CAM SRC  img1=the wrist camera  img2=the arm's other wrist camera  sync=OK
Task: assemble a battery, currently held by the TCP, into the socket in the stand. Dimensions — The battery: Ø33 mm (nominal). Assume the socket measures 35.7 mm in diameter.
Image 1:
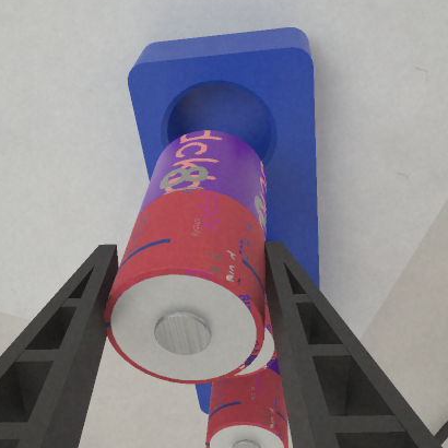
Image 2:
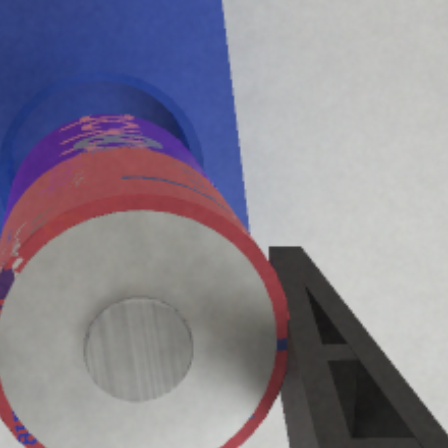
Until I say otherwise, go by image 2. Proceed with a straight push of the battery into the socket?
Yes. It's lined up and straight, so slide it straight in.
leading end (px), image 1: [210, 181]
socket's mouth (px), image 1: [218, 137]
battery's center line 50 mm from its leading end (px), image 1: [189, 295]
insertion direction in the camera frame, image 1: [0.09, -0.57, 0.82]
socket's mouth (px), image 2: [102, 175]
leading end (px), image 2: [109, 214]
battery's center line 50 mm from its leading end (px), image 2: [131, 313]
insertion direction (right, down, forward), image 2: [-0.11, -0.24, 0.97]
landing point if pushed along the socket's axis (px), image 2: [102, 177]
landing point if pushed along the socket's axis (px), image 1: [218, 136]
